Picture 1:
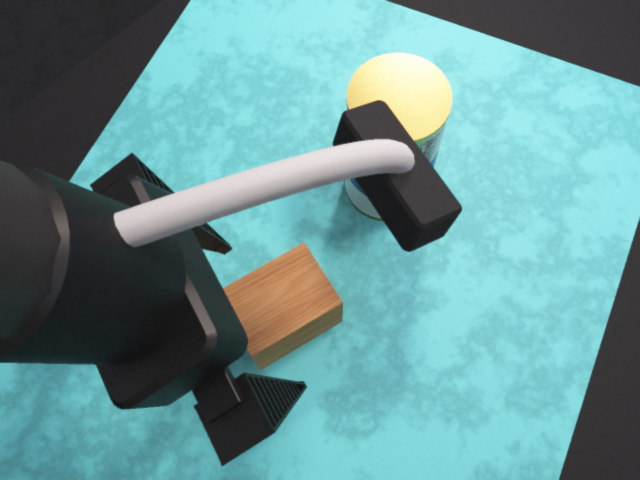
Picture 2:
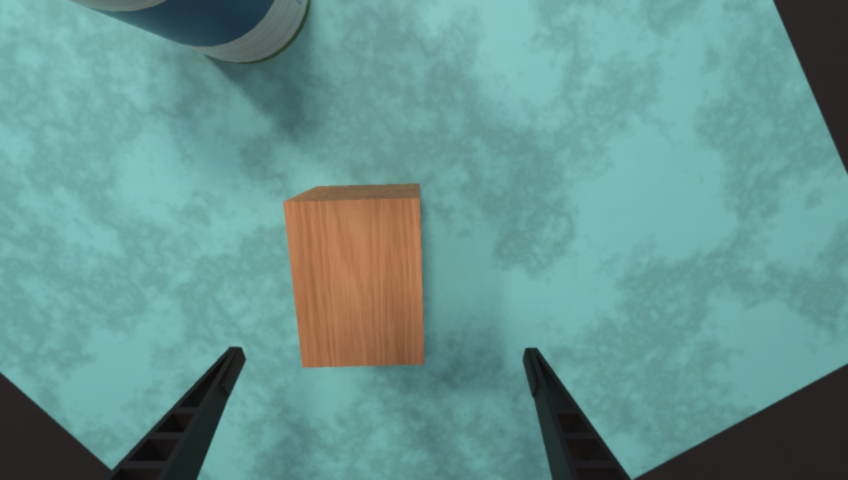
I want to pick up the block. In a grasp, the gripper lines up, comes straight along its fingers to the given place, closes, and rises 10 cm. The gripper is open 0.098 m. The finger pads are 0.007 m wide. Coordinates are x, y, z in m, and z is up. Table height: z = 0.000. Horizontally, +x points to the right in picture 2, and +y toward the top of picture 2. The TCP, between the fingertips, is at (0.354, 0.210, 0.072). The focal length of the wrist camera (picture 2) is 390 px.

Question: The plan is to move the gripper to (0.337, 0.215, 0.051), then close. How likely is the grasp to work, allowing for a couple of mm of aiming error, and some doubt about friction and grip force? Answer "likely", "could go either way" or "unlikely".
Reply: could go either way

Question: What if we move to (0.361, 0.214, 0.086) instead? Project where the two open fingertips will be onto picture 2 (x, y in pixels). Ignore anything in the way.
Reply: (245, 364) and (558, 365)
